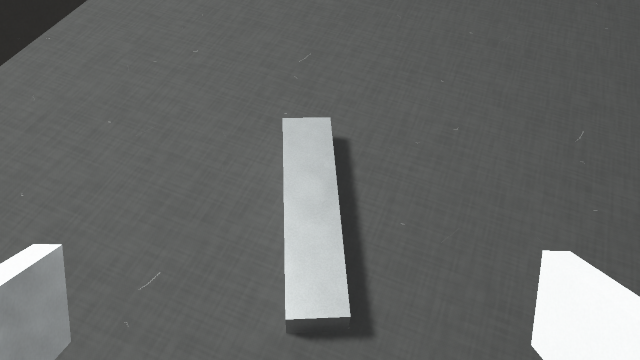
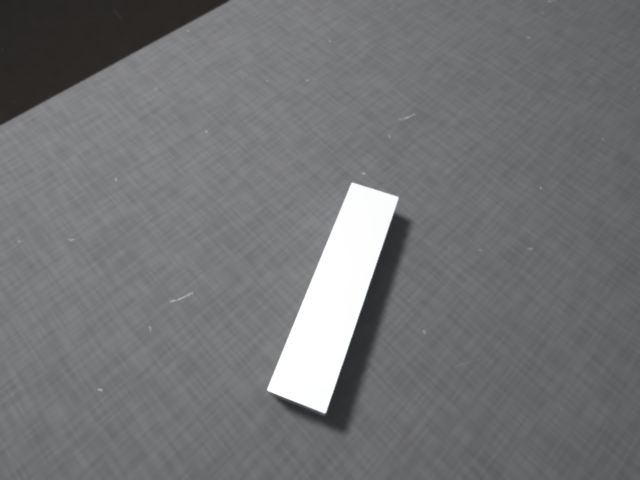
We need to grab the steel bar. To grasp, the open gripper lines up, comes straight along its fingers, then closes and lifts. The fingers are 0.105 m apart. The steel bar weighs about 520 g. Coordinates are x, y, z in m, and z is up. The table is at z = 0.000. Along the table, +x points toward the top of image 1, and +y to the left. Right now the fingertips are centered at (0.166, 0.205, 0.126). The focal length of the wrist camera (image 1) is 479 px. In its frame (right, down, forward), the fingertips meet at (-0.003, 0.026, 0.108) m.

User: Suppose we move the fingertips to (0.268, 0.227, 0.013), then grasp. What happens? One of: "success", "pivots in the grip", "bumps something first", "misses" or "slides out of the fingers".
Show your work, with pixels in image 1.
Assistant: Open fingertips: (167, 206) and (361, 209)
Their height above the table: 0.013 m
Way in: clear.
The fingers overlap it by 0.021 m from their tips.
Width at the pads: 0.029 m
Once gripped, the pads press on it head-on.
Weight: about 520 g
Center of mass: (311, 211)
The pads can hold that.
Answer: success

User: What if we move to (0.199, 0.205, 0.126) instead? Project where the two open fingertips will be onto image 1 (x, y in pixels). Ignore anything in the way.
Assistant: (108, 176) and (501, 183)
